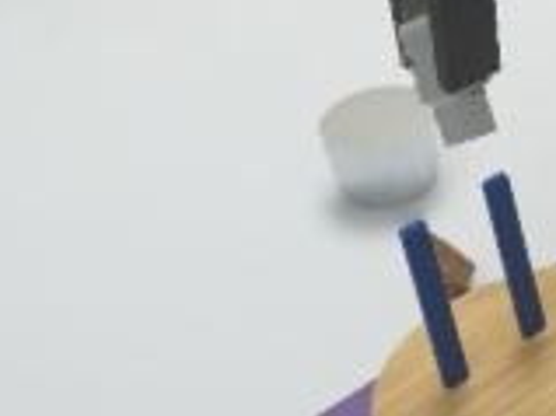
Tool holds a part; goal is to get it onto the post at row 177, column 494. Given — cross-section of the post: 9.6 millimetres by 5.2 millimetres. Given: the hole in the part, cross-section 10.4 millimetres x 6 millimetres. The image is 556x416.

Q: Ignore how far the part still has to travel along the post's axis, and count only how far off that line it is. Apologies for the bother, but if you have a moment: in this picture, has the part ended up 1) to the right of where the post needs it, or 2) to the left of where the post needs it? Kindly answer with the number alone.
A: 2
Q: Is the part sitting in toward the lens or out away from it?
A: in
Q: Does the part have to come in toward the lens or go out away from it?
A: out
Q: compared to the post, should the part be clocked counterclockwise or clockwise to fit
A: counterclockwise
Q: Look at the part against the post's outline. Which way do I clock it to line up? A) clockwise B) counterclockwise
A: B
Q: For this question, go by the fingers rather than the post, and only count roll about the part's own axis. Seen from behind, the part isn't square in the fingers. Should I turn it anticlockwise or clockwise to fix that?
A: anticlockwise
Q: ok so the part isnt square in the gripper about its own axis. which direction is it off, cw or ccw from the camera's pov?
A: cw
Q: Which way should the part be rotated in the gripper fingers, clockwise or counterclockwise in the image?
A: Counterclockwise
